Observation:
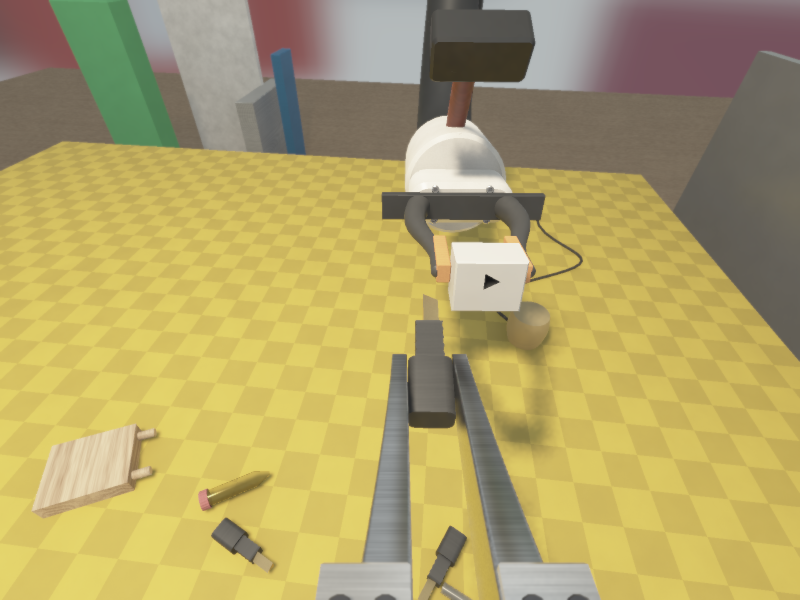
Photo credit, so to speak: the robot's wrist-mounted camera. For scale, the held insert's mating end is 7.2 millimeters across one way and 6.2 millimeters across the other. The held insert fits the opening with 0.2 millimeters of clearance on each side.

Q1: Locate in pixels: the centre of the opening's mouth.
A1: (489, 281)
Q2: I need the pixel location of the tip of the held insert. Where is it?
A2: (427, 299)
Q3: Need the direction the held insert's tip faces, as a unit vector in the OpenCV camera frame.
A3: [0.03, -0.75, 0.66]
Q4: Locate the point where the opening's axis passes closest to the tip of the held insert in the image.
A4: (492, 289)
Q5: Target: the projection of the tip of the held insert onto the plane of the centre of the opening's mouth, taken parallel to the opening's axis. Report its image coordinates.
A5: (427, 292)
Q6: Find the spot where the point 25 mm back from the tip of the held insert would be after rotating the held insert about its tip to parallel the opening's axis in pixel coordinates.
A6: (430, 338)
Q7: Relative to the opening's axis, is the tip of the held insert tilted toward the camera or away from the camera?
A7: toward
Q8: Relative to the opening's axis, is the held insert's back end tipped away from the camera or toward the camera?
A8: away
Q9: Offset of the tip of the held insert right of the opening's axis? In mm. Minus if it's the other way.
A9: -26
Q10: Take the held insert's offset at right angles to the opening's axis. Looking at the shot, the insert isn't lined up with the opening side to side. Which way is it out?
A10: Left
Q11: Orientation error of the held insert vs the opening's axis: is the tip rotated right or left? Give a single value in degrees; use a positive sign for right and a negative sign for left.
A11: 4.1
